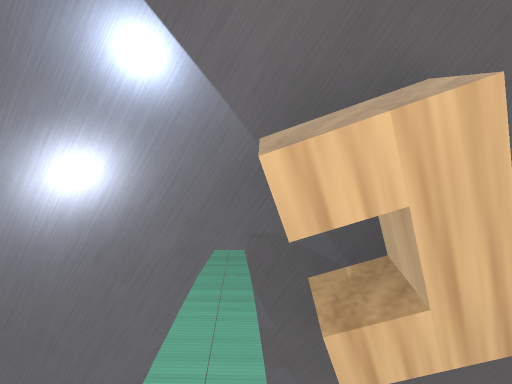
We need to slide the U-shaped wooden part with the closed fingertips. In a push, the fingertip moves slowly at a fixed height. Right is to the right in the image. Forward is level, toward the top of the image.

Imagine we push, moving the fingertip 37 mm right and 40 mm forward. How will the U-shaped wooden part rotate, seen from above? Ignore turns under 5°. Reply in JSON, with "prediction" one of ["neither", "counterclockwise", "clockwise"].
{"prediction": "clockwise"}
